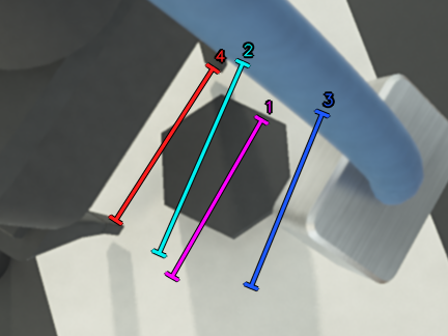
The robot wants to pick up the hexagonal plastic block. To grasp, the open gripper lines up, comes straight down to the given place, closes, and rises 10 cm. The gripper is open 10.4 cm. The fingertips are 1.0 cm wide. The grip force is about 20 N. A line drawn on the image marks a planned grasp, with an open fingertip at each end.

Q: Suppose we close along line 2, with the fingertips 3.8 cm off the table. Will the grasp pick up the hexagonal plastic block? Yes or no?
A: No
